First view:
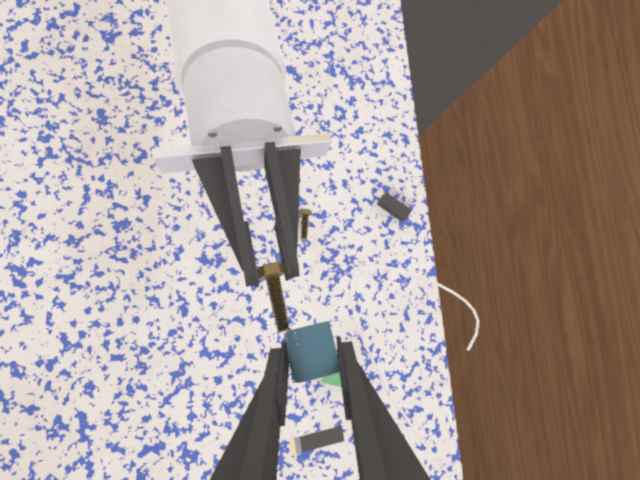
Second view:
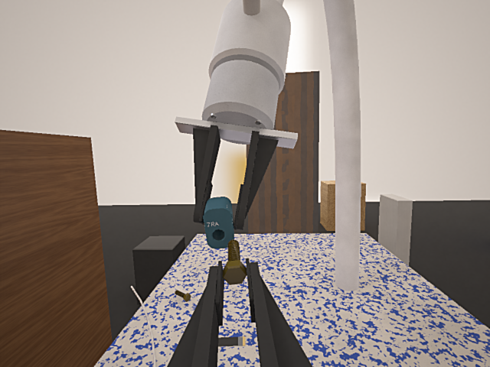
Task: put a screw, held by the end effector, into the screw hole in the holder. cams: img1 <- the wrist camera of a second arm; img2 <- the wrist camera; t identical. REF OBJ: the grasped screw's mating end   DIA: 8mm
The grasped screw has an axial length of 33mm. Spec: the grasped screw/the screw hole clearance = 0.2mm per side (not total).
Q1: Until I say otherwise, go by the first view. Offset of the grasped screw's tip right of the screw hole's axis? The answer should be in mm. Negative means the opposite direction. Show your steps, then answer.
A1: Tip at [284, 331], screw hole at [305, 328]
Gap along the axis ≈ 1.1 mm
Pushed straight in, it lands at [284, 333]
Its miss has a component of 22.0 px left
Scale that way ≈ 2.14 px/mm
Offset = 22.0 / 2.14 = 10.3 mm
Answer: -10.3
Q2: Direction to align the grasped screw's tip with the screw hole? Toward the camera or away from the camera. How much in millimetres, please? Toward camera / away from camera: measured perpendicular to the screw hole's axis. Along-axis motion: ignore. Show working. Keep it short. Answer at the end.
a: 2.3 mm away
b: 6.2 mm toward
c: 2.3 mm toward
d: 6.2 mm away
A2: The first view: tip at [284, 331], screw hole at [305, 328]
The second view: tip at [233, 244], screw hole at [218, 235]
Let g be the gap along the axis, d the offset away from the first view's camera, and s the offset to the right in the first view
s ≈ -10.3 mm
In the first view it looks 0.9 mm out along the axis: 1.0 g - 0.04 d = 0.9
In the second view it looks 5.3 mm out along the axis: 0.51 g + 0.86 d + 0.06 s = 5.3
Solving: g = 1.1 mm, d = 6.2 mm
Answer: b
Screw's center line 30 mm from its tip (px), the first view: [271, 271]
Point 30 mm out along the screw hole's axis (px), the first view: [292, 266]
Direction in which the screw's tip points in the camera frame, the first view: [0.24, 0.93, -0.26]
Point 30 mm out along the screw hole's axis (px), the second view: [216, 263]
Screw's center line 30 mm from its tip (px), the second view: [234, 272]
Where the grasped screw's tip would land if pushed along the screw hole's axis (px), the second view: [233, 243]
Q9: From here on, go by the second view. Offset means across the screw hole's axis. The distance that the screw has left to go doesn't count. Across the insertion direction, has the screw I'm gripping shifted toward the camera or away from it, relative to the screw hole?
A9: It has shifted away from the camera.
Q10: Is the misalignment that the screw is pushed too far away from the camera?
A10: Yes
